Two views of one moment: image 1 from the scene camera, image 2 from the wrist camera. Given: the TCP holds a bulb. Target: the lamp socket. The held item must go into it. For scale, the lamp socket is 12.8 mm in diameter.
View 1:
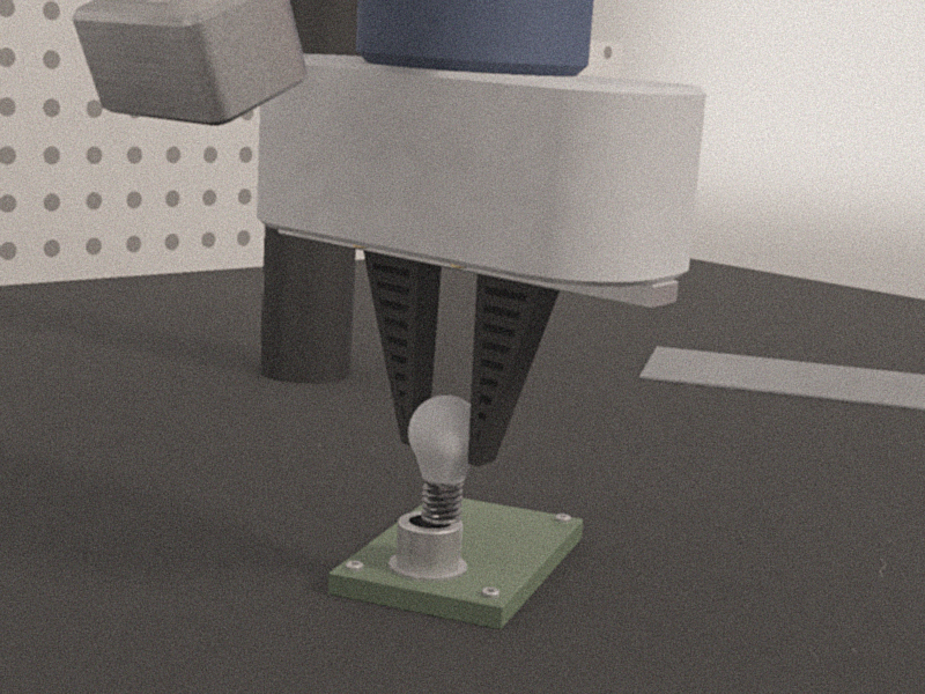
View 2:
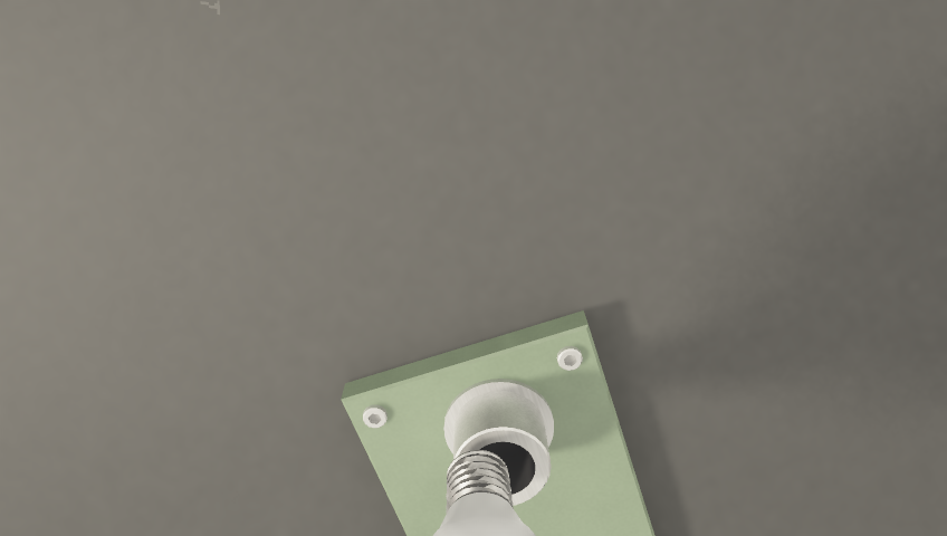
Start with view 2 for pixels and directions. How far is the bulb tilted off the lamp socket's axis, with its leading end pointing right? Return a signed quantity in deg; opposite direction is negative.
-2

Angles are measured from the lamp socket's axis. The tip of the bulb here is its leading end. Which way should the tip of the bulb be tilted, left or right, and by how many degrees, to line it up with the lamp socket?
Right, 2 degrees

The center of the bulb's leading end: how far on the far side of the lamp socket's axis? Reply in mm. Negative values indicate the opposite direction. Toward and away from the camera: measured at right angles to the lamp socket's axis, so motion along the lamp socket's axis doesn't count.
-1.1

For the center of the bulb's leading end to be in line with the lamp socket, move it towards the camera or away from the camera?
away

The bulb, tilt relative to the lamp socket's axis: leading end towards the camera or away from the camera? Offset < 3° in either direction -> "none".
none

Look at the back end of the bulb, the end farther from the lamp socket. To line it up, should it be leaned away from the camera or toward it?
Toward it
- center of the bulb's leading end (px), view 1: [441, 518]
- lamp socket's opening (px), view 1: [430, 521]
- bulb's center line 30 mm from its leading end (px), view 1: [446, 416]
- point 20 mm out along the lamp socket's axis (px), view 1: [434, 455]
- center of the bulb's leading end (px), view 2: [477, 473]
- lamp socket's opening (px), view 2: [502, 469]
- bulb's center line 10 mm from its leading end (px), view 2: [479, 511]
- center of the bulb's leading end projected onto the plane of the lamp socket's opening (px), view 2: [477, 465]
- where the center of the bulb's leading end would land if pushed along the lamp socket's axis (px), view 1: [440, 526]

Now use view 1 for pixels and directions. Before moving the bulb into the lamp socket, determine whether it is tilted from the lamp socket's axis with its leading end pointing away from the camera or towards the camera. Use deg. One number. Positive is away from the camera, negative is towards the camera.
-2
